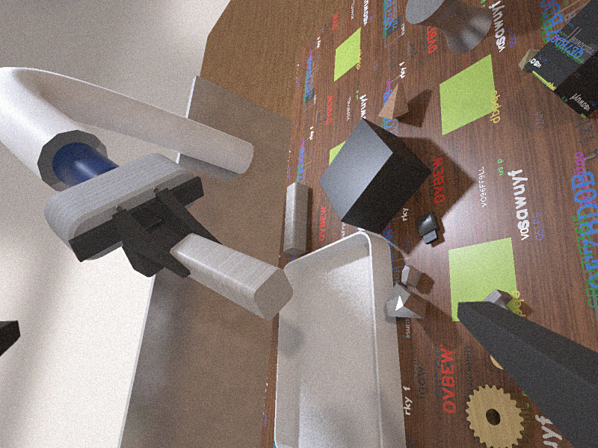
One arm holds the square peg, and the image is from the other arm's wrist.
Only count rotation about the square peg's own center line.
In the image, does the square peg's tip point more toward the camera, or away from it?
Toward

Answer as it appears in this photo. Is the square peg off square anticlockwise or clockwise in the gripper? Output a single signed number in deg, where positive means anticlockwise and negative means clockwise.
9

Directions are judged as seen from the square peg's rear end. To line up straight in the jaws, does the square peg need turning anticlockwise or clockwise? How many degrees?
Anticlockwise, 9°

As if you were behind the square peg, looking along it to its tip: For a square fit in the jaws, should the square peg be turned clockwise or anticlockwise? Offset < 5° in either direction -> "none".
Anticlockwise

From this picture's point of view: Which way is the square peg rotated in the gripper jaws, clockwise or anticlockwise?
Anticlockwise
